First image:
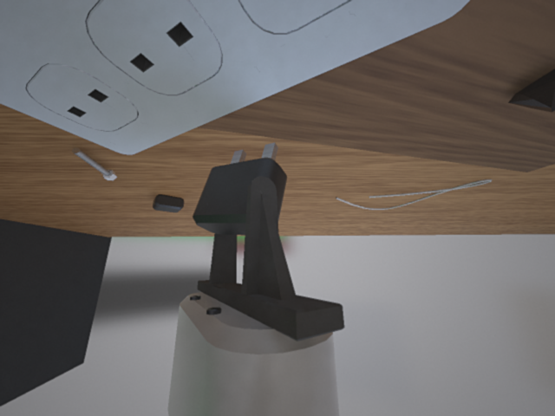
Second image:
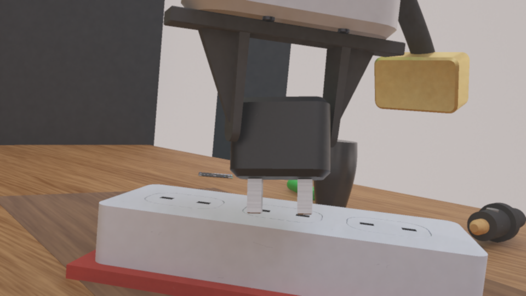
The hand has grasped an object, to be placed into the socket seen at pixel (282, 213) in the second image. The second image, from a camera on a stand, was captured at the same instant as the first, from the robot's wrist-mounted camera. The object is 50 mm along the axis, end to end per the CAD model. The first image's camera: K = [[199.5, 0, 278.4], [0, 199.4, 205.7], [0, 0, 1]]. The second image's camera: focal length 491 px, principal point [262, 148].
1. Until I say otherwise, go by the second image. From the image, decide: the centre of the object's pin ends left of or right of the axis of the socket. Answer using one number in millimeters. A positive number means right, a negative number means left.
-1.6

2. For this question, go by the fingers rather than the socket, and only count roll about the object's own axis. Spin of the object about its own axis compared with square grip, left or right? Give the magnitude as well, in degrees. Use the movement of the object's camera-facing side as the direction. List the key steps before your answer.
Across its tip, its midline runs from [247, 213] to [312, 214]
Square in the fingers, that would run from [248, 213] to [308, 215]
So it's rolled about 31° left
=> Left, 31°

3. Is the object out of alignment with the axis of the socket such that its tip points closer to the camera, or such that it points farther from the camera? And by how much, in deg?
Closer, 13°

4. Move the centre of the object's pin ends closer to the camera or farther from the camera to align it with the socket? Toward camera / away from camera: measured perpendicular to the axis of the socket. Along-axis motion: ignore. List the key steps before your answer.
The second image: tip at [279, 214], socket at [282, 213]
The first image: tip at [255, 148], socket at [159, 49]
Let g be the gap along the axis, d the offset away from the second image's camera, and s the offset to the right in the second image
s ≈ -1.6 mm
In the second image it looks -0.6 mm out along the axis: 0.98 g + 0.21 d = -0.6
In the first image it looks 53.7 mm across the axis (right is positive): -0.95 d + 0.31 s = 53.7
Solving: g = 11.6 mm, d = -57.0 mm
=> Farther

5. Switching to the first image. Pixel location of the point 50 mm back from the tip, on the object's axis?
[231, 228]

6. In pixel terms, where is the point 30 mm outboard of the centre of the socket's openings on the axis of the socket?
[145, 117]

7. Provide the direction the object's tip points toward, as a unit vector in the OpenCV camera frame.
[0.18, -0.89, 0.42]

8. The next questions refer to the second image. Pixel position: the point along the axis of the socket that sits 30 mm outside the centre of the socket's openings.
[288, 159]

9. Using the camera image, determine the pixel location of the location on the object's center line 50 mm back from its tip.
[281, 102]

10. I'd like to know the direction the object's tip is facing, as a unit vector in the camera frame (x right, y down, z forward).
[-0.02, 0.99, -0.15]

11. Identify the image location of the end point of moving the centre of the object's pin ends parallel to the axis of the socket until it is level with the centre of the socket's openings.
[276, 240]

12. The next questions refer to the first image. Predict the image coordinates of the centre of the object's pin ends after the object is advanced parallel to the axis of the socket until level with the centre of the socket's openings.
[256, 132]
